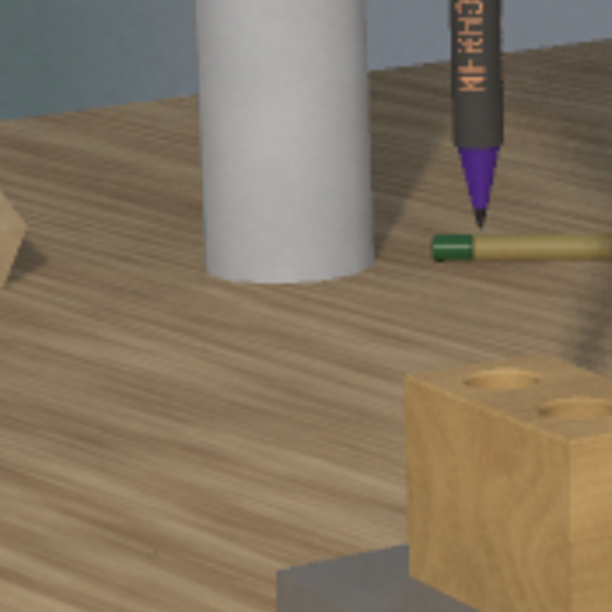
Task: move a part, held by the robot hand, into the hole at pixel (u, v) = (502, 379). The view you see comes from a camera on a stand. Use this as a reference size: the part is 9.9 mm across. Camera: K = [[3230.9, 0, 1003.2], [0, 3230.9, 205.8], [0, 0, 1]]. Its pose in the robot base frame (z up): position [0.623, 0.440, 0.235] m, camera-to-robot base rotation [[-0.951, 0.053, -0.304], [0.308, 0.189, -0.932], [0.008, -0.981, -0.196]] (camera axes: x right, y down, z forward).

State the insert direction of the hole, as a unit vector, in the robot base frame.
[0.00, 0.00, -1.00]
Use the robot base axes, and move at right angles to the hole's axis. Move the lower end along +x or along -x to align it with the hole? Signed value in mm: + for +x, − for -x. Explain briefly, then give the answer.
Move right ≈ 3.6 mm, along [-0.99, 0.15, 0.00]
Move to the far side ≈ -12.2 mm, along [-0.15, -0.99, 0.00]
x: 3.6 × -0.99 + -12.2 × -0.15 = -1.7 mm
Final answer: -1.7
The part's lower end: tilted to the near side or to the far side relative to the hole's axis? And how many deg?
0°
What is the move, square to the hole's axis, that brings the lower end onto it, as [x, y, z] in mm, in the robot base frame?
[-1.7, 12.6, 0.0]
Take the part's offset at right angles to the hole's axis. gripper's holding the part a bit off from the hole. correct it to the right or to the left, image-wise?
to the right
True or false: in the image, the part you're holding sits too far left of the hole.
True
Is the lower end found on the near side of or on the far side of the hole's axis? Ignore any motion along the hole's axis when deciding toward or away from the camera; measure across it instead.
far side
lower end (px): (480, 227)
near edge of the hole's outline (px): (503, 388)
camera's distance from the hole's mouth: 64.2 cm
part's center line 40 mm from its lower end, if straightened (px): (475, 27)
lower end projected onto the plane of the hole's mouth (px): (483, 364)
